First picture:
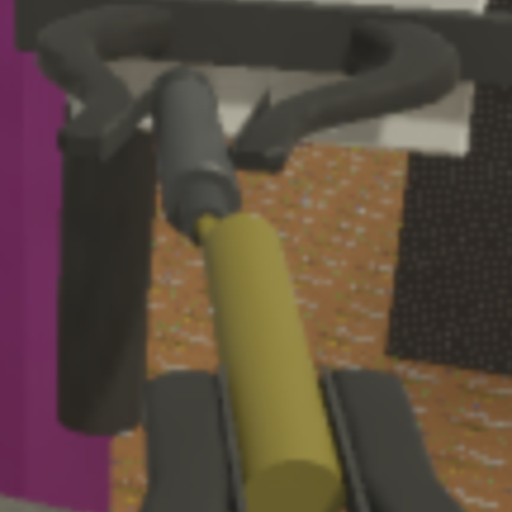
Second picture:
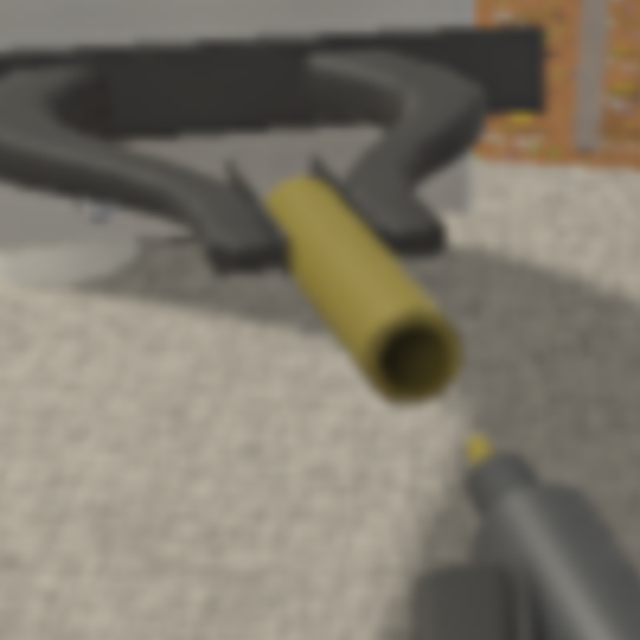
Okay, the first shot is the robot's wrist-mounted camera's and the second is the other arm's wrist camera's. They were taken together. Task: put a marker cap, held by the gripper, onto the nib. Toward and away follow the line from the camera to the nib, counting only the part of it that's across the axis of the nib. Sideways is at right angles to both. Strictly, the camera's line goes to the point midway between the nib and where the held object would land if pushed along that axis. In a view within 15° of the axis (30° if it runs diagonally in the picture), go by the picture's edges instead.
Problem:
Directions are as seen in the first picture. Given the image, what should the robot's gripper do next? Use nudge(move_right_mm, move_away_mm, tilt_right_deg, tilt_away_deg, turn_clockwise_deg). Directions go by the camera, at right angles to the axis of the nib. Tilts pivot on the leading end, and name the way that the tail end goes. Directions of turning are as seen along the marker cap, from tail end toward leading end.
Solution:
nudge(-3.8, 2.9, 1, -7, 0)
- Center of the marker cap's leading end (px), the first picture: (241, 248)
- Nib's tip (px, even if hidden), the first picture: (210, 245)
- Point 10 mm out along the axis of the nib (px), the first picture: (216, 275)
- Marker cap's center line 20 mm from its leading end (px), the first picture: (258, 334)
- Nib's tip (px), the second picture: (475, 443)
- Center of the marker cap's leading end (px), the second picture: (414, 359)
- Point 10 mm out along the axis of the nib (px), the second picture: (444, 392)
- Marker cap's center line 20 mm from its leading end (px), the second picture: (361, 293)
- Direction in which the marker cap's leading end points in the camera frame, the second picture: [0.32, 0.42, -0.85]
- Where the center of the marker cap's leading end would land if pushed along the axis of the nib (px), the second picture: (445, 411)
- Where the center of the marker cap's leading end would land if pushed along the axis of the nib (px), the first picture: (233, 219)
